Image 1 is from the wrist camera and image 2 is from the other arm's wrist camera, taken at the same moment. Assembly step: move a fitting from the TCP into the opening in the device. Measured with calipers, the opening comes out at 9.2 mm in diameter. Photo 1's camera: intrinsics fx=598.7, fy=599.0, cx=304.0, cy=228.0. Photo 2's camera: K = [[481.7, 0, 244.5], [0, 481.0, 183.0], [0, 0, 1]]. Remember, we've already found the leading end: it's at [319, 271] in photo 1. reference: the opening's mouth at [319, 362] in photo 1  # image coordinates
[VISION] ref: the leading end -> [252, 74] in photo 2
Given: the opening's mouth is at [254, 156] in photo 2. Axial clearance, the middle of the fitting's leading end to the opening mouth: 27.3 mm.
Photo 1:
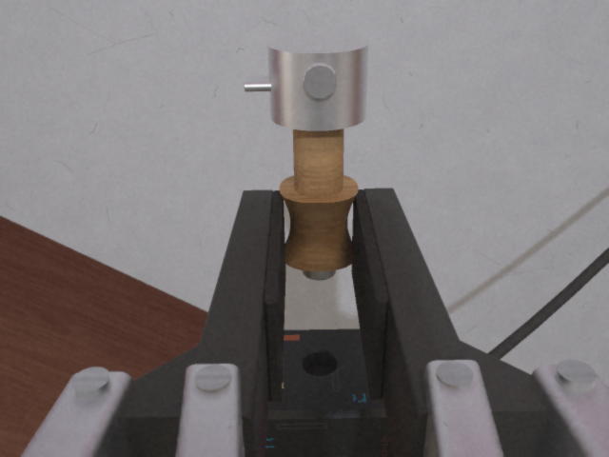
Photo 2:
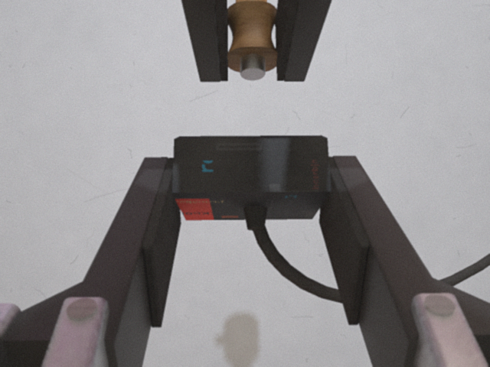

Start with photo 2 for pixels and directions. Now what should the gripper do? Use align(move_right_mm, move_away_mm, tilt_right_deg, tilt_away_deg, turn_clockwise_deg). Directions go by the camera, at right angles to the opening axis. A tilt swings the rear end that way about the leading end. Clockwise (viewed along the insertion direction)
align(0.1, 0.2, 0, 0, 0)
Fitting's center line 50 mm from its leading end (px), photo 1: [318, 51]
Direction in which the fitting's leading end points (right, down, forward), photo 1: [0.02, 0.88, 0.47]
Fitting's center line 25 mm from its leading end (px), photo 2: [251, 6]
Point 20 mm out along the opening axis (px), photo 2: [253, 95]
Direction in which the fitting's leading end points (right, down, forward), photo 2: [0.01, 0.96, -0.29]
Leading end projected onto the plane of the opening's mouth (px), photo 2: [254, 156]
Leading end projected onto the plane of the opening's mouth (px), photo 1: [319, 363]
